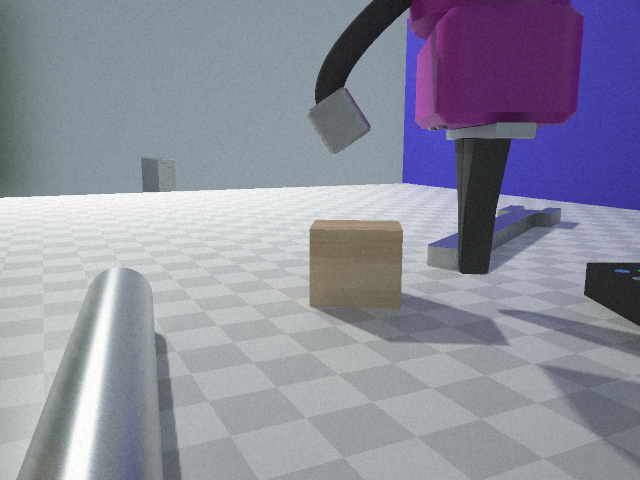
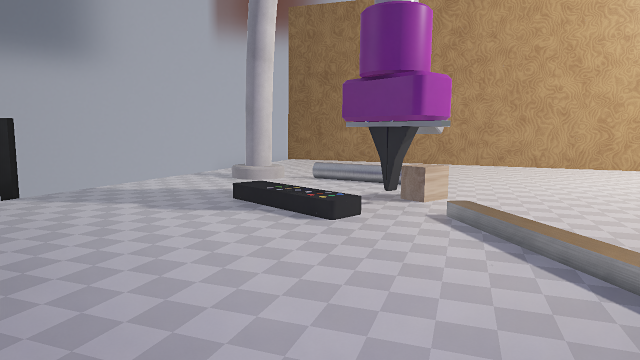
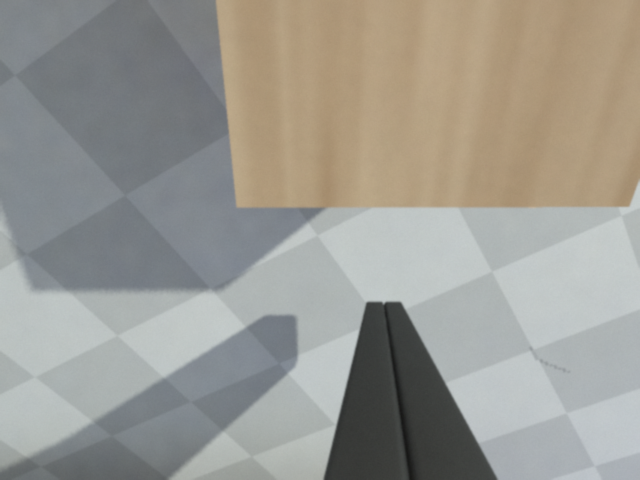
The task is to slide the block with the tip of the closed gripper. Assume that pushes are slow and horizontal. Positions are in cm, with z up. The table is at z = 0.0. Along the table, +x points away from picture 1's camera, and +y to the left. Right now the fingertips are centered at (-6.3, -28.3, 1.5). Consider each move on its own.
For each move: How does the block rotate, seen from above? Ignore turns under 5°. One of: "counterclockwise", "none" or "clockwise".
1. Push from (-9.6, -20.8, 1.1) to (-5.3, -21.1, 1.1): clockwise
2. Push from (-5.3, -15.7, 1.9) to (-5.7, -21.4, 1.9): none
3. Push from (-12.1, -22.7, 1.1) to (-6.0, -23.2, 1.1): counterclockwise
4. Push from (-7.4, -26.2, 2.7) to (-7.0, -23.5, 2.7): clockwise
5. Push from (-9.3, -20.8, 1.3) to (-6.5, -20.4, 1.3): clockwise
